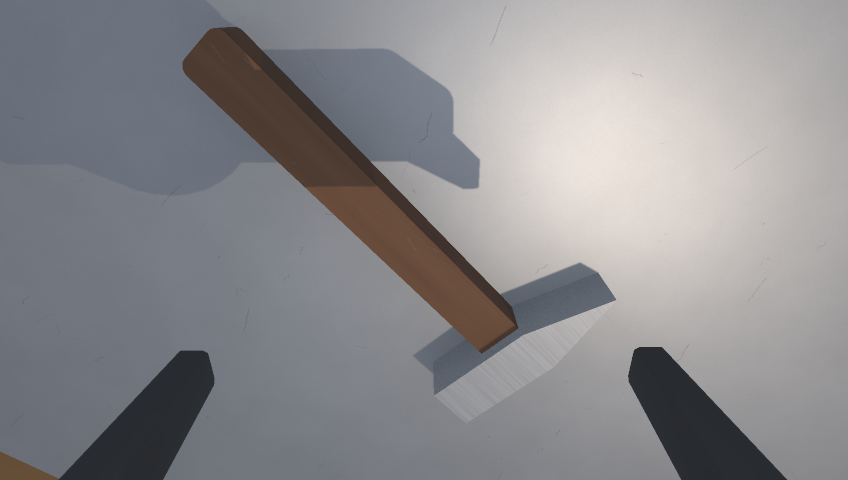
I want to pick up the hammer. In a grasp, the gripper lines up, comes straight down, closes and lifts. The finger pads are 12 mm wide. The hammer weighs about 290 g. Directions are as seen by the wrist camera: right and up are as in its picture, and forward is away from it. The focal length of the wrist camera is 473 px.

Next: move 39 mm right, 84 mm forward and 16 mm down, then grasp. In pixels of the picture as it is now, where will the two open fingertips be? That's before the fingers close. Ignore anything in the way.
(390, 352) and (637, 350)

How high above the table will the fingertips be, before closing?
18 mm

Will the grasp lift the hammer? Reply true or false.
false
